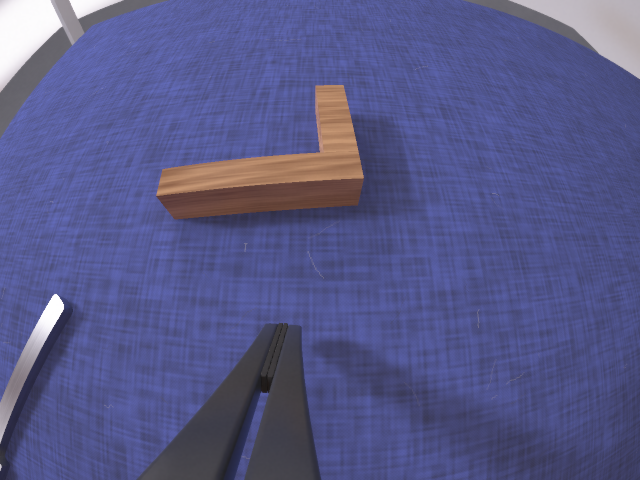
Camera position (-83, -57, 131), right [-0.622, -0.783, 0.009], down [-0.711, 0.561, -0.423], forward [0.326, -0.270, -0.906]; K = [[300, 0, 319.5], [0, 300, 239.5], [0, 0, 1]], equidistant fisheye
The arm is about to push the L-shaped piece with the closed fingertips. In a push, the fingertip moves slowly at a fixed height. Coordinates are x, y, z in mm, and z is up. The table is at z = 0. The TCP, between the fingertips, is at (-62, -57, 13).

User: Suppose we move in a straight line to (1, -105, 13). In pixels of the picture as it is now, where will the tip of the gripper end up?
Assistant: (288, 167)

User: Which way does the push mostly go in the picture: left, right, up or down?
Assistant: up

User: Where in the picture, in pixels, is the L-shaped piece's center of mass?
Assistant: (287, 163)

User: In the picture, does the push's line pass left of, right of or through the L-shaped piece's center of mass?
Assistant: Through it

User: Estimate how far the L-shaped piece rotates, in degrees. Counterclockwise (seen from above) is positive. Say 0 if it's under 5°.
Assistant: 0

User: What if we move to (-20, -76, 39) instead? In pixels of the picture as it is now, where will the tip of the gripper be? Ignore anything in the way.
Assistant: (252, 197)

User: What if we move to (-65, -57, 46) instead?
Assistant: (276, 322)
